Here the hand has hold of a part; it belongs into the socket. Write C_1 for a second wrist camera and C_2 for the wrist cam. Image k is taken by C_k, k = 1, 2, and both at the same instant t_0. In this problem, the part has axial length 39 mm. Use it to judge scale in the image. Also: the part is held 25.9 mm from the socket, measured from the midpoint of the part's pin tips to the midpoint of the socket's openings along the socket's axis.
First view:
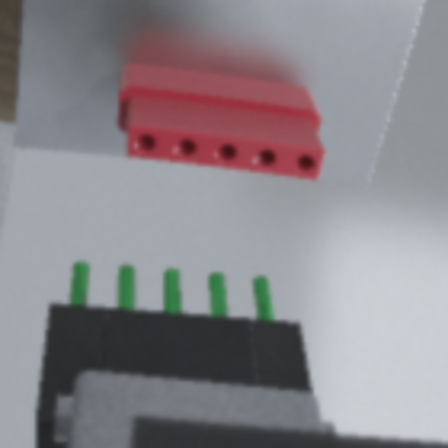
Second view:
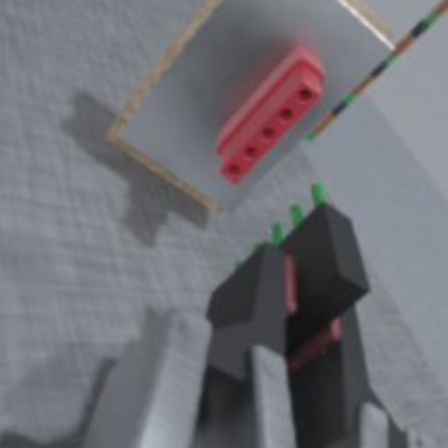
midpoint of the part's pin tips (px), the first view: (171, 274)
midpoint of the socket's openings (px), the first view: (227, 153)
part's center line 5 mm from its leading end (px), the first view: (172, 293)
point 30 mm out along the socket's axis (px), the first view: (243, 238)
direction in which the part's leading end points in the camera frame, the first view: [-0.01, -0.73, 0.69]
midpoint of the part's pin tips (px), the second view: (276, 228)
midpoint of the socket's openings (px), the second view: (268, 134)
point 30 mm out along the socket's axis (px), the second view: (267, 186)
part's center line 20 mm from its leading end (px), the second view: (282, 279)
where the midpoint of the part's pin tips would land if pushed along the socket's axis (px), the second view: (276, 180)
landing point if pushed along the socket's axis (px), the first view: (167, 198)

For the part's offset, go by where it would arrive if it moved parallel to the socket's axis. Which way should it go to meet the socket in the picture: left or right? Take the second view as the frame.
Left

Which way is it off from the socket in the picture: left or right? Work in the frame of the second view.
Right

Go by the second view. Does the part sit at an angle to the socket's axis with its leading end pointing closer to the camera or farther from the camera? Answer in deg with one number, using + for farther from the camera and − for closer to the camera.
-3

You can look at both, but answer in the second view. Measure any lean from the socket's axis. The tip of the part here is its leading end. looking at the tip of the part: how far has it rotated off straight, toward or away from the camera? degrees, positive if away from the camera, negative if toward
-3°

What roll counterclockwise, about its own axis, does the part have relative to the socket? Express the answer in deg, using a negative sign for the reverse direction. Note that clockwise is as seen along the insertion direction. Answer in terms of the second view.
1

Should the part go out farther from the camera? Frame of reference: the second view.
No

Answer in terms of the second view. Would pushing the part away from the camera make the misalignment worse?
Yes

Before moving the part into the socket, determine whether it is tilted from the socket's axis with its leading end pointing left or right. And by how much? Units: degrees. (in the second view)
3° left

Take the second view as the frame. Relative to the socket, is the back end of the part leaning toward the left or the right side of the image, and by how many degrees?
Toward the right side, 3 degrees
